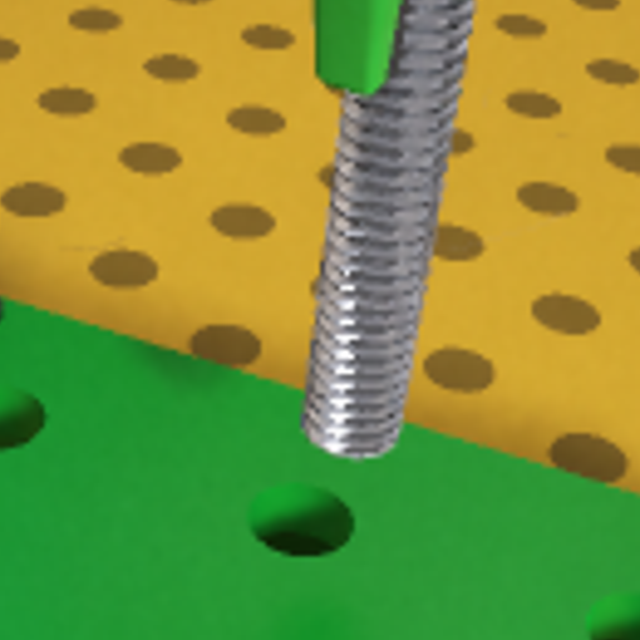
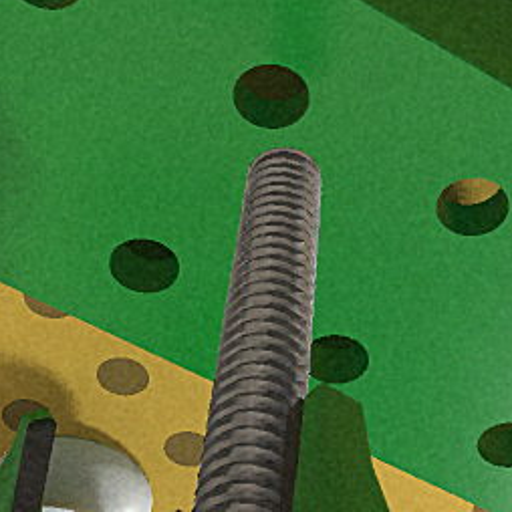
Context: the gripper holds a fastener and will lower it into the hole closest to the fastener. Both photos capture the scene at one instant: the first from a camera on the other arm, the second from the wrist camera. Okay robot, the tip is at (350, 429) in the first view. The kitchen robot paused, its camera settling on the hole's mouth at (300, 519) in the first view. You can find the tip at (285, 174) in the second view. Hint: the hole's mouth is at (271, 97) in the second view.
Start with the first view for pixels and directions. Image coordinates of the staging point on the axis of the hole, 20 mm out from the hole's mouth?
(320, 367)

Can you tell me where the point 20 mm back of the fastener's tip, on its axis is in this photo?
(376, 259)

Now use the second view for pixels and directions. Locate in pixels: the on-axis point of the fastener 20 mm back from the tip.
(272, 287)

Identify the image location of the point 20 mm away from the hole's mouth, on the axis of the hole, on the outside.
(257, 188)

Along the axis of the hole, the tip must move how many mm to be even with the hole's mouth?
14.1 mm

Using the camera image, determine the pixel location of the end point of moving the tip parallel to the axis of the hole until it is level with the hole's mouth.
(292, 111)

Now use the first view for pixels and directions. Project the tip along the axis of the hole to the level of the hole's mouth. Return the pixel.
(334, 533)

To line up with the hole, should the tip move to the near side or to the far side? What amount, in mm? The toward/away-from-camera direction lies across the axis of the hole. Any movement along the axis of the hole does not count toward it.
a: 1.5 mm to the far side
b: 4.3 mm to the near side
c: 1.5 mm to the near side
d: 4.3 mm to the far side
a

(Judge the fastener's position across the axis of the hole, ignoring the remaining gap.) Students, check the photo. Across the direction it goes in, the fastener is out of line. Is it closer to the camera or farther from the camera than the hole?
Closer

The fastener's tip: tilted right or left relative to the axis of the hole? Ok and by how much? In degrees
0 degrees
